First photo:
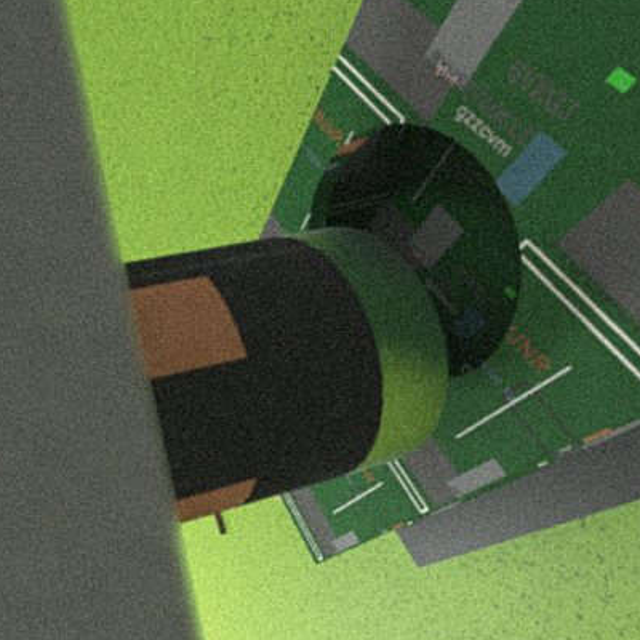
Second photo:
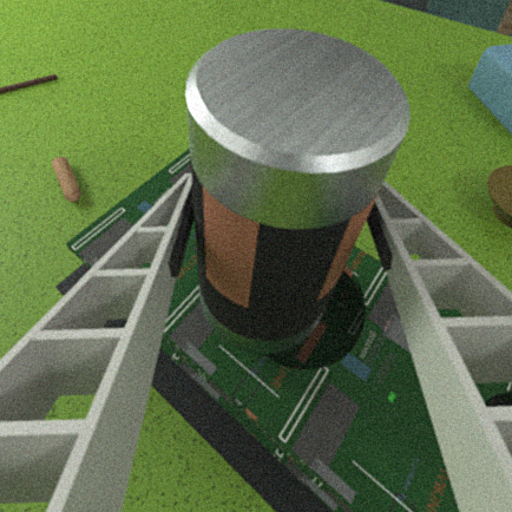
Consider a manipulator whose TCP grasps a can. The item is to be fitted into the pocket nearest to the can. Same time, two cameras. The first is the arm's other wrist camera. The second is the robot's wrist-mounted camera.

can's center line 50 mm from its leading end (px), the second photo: x=277, y=210
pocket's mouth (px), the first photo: x=391, y=258

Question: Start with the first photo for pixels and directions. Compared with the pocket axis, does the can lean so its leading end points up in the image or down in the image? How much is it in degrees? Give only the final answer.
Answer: down, 4 degrees

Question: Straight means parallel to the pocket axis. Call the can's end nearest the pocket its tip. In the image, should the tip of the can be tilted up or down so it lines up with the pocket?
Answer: up
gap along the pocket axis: 8 mm
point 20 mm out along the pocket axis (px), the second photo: x=307, y=276
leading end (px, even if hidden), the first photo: x=352, y=342
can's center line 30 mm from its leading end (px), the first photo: x=216, y=374

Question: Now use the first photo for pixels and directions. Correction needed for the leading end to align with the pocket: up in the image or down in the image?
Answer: up

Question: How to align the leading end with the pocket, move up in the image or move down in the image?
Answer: up

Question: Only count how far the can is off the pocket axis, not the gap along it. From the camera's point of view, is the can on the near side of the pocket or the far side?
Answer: The far side.

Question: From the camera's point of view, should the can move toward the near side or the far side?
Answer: Toward the near side.
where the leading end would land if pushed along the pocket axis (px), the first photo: x=385, y=332
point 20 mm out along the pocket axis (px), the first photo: x=300, y=284
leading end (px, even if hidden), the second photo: x=262, y=289
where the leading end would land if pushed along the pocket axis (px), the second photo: x=262, y=298

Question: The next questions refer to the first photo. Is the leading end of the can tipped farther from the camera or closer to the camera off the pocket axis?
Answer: farther
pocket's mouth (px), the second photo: x=302, y=300

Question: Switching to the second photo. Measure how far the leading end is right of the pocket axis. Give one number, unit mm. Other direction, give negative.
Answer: -15

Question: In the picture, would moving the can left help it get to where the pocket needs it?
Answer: No

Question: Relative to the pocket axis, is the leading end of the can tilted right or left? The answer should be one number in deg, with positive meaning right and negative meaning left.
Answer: -4

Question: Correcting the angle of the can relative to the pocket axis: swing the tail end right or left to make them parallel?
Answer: left
